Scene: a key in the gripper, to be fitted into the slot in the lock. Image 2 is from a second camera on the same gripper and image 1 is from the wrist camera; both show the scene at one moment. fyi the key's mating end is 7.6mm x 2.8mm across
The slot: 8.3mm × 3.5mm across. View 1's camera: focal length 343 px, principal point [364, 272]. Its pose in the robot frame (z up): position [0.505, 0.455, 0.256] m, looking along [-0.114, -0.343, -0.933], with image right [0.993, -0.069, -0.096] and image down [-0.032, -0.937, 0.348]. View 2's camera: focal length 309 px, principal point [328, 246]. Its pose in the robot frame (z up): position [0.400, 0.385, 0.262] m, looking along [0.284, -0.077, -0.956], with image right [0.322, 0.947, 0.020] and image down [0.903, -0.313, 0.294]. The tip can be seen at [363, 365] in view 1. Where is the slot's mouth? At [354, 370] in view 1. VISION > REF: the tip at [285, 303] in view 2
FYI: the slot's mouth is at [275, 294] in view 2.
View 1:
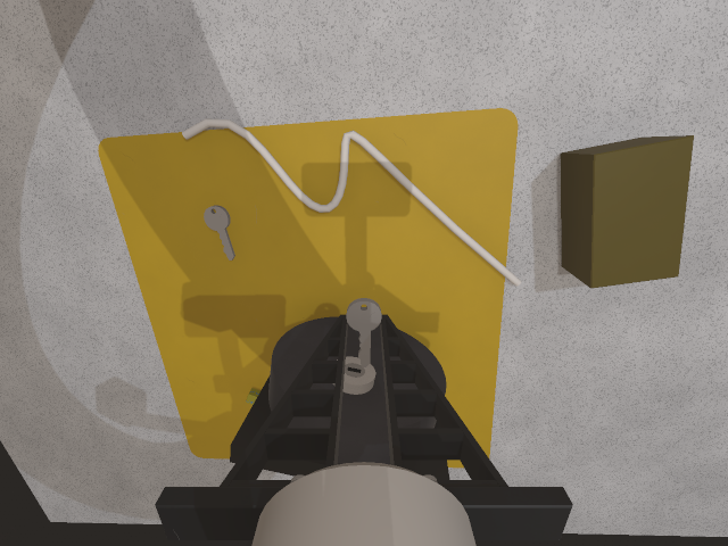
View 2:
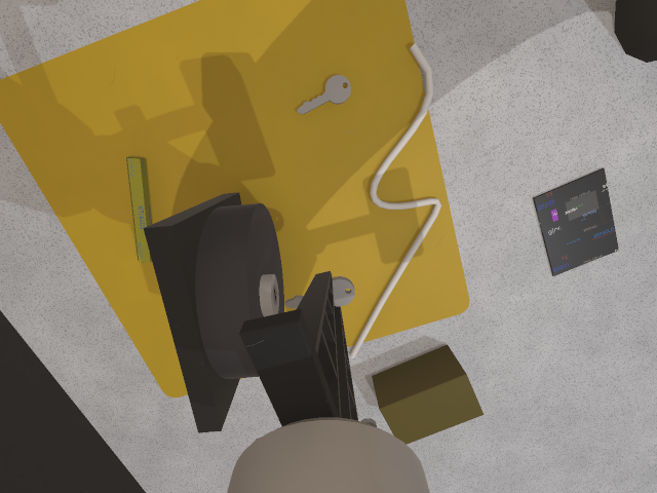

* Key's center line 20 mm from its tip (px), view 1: [363, 337]
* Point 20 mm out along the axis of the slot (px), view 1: [359, 342]
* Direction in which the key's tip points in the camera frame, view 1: [0.00, 0.92, 0.39]
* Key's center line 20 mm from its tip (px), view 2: [316, 296]
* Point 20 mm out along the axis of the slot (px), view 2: [306, 292]
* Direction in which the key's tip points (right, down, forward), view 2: [-0.97, 0.23, 0.10]
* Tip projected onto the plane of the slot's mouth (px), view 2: [275, 304]
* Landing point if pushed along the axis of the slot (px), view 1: [362, 374]
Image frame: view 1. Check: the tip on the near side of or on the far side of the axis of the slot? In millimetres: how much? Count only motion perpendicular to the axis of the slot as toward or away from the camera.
2.8 mm to the near side
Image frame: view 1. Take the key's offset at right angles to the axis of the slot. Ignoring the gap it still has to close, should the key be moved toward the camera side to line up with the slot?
No
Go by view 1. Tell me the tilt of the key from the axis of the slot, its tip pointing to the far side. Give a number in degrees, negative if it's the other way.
+3
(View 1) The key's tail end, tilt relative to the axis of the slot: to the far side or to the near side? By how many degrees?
3° to the near side
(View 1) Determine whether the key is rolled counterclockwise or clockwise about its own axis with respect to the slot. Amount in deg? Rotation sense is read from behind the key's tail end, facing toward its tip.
Unclear from this view: somewhere between 9° clockwise and 26° counterclockwise. I'd look again from closer, or from another side.
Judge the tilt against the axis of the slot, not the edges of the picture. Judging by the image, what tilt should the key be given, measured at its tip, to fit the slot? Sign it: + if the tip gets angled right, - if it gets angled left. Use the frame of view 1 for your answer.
-10°
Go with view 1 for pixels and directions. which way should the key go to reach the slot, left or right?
left
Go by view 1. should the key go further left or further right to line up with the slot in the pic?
further left
